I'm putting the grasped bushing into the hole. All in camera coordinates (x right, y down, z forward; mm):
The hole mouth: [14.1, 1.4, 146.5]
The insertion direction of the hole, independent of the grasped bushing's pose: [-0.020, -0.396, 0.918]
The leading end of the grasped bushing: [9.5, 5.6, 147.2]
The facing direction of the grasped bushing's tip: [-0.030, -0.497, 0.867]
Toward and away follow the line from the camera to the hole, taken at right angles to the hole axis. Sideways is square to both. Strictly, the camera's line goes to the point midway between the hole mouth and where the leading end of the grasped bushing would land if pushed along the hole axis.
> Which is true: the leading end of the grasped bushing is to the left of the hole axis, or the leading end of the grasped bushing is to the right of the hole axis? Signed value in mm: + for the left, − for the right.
5.5
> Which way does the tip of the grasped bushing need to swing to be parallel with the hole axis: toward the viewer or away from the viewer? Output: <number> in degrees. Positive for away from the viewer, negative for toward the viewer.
6
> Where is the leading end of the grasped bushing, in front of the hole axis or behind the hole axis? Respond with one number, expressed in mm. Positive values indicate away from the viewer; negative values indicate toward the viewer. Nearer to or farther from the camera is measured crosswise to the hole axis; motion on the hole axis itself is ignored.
2.9
